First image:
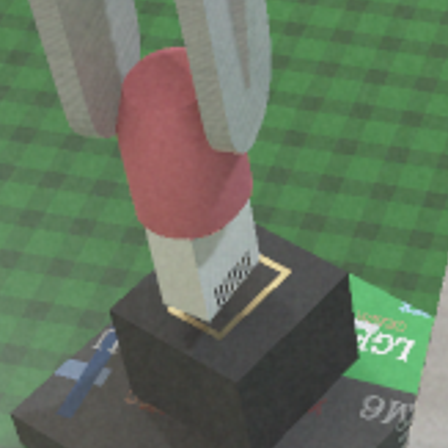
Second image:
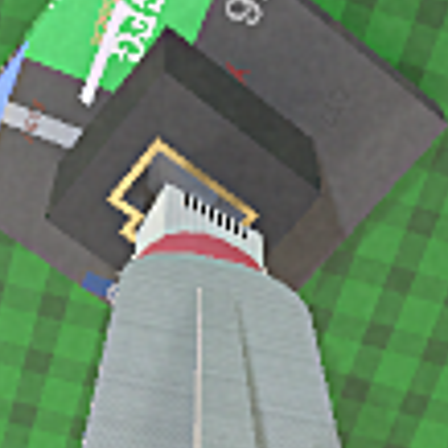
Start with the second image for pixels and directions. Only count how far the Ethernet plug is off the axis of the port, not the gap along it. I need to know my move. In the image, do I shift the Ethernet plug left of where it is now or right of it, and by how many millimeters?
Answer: Left of it, 1.8 mm

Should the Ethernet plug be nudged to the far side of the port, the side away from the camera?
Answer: No

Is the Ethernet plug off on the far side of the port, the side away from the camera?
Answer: Yes

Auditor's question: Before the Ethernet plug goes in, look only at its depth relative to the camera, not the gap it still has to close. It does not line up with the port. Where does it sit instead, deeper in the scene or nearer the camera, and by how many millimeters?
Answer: Deeper in the scene, 1.5 mm

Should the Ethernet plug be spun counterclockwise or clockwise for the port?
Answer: Clockwise

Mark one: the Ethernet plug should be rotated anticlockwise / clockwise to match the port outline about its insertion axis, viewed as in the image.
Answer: clockwise

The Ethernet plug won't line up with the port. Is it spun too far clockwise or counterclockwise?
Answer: It's spun 8° too far counterclockwise.
